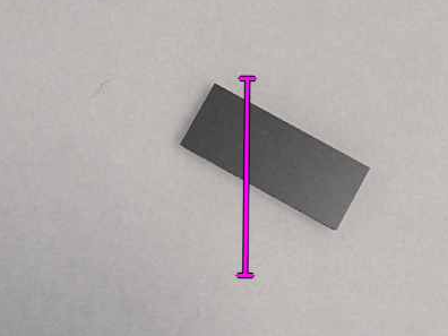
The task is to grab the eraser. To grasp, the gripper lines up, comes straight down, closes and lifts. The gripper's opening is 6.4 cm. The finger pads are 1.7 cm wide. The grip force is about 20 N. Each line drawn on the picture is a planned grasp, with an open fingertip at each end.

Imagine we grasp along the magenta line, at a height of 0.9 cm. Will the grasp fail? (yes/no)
no
